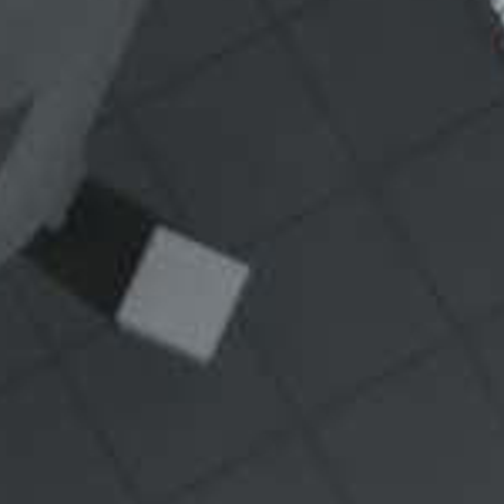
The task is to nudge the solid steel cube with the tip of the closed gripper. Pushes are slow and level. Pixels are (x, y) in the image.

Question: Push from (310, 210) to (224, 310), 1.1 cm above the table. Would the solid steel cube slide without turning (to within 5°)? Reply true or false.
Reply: false
